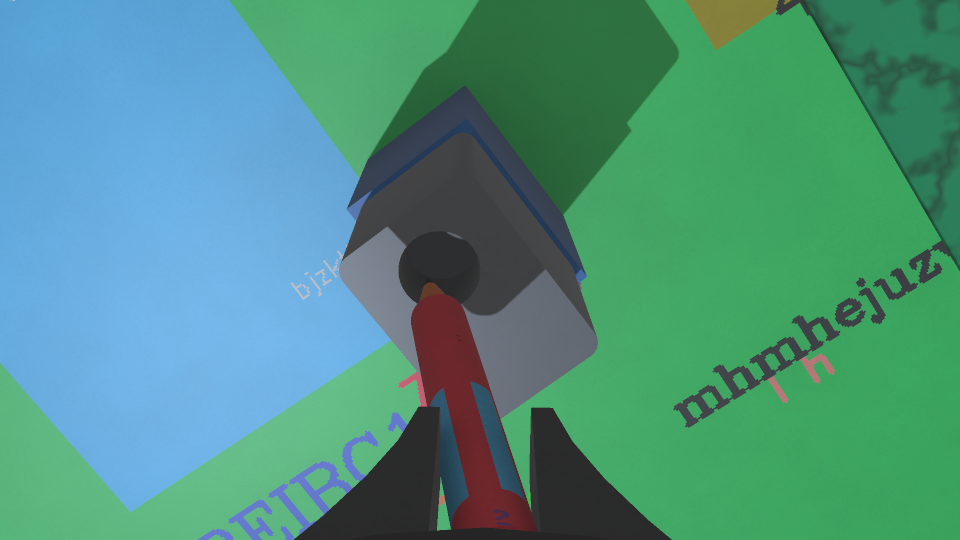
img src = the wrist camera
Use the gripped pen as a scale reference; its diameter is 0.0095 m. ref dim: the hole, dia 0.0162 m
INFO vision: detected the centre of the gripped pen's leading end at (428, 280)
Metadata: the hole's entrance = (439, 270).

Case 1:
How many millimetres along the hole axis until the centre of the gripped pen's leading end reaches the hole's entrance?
7.7 mm

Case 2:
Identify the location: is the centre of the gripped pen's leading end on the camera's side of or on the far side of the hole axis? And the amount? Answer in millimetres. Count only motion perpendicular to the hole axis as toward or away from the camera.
camera's side, 0.3 mm

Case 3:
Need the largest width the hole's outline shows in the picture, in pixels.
82 px

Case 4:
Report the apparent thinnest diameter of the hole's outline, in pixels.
78 px

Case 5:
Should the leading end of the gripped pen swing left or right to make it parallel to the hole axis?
right

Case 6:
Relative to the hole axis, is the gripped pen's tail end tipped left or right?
right

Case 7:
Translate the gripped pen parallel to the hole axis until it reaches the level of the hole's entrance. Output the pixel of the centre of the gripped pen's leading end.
(429, 268)

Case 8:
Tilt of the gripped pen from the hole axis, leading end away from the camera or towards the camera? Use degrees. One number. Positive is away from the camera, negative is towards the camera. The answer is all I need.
-1

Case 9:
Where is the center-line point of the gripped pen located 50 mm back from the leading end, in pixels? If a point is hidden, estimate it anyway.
(456, 390)

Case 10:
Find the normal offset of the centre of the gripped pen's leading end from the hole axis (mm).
2.1 mm
